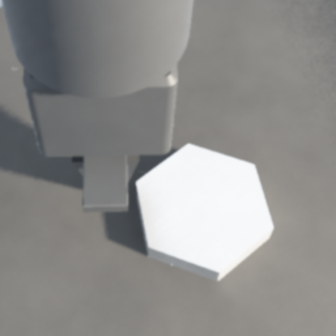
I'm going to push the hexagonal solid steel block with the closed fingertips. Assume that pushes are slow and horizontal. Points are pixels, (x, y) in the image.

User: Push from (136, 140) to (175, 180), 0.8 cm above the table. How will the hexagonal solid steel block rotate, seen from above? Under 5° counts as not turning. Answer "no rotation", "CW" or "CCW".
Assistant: no rotation
